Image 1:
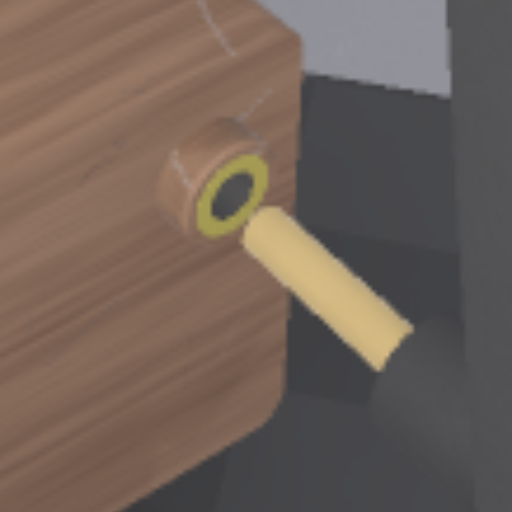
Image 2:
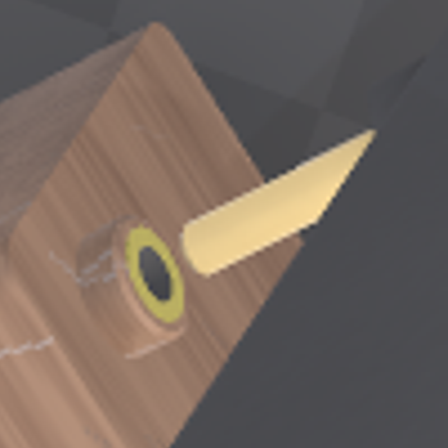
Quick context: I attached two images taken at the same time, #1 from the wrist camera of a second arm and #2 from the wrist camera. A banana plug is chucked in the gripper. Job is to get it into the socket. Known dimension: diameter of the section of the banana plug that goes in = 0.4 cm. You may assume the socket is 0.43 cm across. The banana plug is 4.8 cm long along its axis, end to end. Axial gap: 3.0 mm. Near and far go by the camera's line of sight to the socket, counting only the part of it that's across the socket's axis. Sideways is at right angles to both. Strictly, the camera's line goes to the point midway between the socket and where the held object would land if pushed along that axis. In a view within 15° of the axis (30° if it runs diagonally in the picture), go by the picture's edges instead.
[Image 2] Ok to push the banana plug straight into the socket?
Yes. It's lined up and straight, so guide it straight in.
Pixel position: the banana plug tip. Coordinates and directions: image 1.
(257, 223)
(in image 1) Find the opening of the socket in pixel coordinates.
(232, 195)
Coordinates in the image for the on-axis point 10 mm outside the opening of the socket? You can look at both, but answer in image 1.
(318, 274)
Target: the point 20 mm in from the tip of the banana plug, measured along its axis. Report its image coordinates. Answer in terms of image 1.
(440, 390)
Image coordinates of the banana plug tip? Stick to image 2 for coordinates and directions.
(191, 252)
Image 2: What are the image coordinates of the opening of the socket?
(155, 274)
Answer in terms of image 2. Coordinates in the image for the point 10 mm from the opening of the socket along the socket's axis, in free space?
(272, 215)
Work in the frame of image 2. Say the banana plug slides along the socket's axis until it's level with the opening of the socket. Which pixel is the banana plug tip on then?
(156, 270)
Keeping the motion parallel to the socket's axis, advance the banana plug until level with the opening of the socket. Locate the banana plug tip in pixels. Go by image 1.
(232, 200)
